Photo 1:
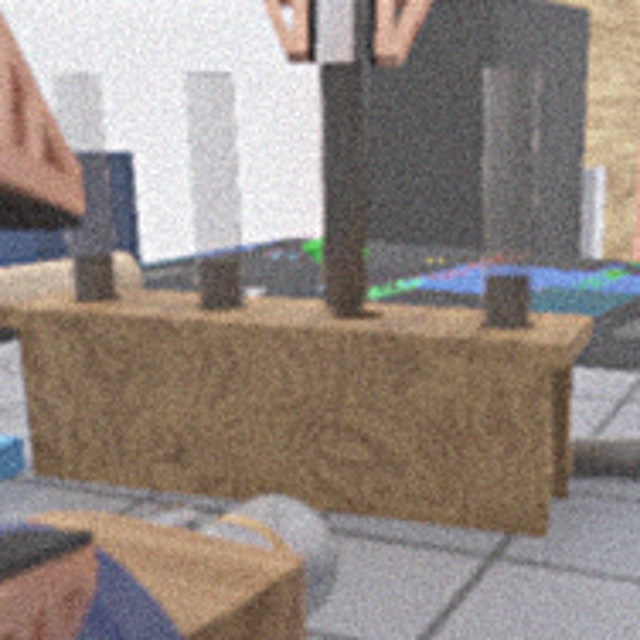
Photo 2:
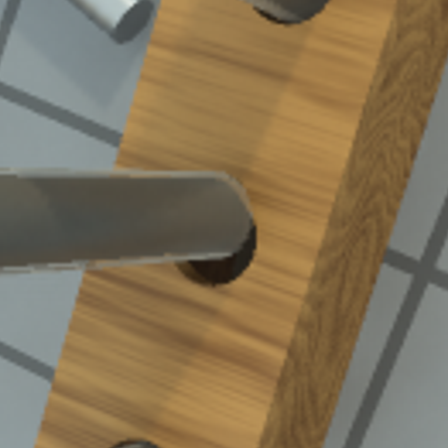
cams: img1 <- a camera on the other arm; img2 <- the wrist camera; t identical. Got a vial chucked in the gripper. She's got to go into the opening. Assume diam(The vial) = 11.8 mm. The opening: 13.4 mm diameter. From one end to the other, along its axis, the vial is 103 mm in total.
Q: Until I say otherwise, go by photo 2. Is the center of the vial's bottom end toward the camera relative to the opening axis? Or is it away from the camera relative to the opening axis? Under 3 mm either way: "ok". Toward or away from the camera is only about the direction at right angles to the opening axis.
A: ok
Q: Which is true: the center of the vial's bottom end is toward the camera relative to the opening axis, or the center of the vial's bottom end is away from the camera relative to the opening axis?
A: Toward
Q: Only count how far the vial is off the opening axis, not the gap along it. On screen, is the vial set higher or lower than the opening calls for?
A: higher
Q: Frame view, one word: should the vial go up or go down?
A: down
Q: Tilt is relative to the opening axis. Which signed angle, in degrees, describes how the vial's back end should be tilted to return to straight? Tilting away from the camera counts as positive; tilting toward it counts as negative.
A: -13°
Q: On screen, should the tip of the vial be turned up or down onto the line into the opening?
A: down
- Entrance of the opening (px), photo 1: [358, 314]
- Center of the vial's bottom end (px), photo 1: [345, 307]
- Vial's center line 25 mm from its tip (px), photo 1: [344, 208]
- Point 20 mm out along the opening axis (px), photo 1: [356, 232]
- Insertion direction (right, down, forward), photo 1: [0.00, 0.96, 0.29]
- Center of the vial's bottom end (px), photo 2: [220, 214]
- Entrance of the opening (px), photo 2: [211, 238]
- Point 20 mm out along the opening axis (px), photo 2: [149, 239]
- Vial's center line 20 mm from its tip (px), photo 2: [126, 217]
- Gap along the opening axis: 1.5 mm
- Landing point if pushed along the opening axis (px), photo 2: [224, 215]
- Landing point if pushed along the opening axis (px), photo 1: [345, 313]
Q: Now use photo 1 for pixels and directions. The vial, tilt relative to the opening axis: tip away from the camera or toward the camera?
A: Away
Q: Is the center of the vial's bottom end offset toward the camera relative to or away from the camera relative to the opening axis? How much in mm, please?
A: 2.1 mm away
